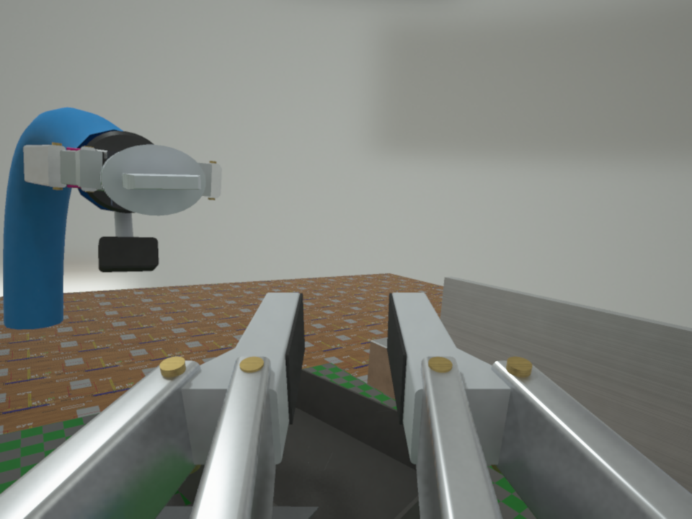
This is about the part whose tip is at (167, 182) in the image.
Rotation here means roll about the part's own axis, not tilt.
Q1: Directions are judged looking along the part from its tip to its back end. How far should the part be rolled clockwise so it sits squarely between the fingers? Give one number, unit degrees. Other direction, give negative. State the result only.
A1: +4
